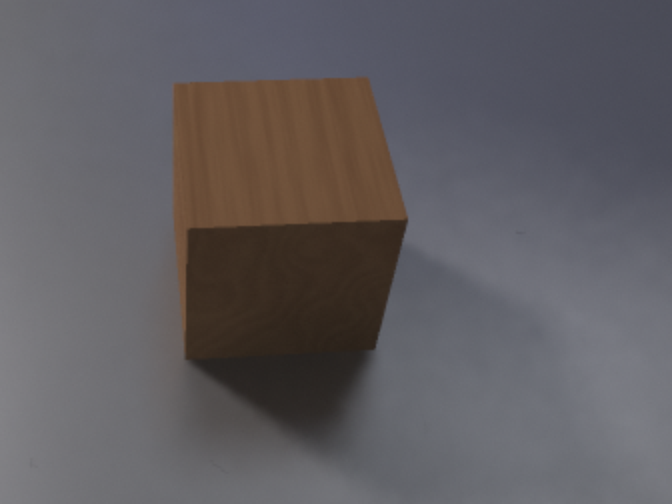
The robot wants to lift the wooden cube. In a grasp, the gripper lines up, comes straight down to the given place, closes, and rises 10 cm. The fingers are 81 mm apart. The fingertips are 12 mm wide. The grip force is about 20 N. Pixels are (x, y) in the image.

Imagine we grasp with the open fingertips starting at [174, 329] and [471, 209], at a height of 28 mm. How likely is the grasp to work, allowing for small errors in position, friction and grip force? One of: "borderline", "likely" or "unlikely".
borderline
